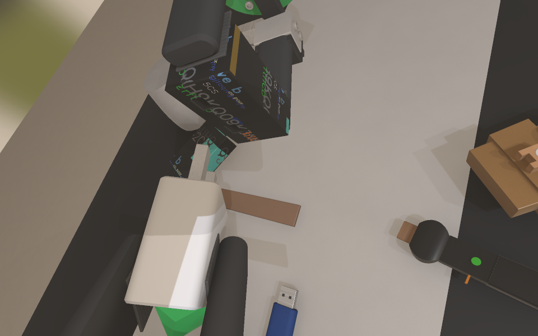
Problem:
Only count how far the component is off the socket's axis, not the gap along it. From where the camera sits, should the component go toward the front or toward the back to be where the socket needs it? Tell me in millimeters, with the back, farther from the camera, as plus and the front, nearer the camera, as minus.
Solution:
+2.2 mm
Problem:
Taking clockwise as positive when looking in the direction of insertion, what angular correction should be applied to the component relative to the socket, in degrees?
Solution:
-29.9°
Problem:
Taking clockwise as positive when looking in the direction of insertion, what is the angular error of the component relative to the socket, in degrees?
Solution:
29.9°
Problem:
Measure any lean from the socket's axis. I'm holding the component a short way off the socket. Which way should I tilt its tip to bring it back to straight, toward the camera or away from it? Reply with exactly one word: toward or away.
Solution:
toward
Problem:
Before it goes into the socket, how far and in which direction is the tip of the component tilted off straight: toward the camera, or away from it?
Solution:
5.9° away from the camera
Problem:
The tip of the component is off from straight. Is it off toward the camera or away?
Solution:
away
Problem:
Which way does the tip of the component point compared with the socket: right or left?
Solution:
Right
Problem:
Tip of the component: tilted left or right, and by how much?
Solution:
Right by 3.9°
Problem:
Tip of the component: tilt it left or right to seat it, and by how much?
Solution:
Left by 3.9°
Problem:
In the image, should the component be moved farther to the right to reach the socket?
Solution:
Yes
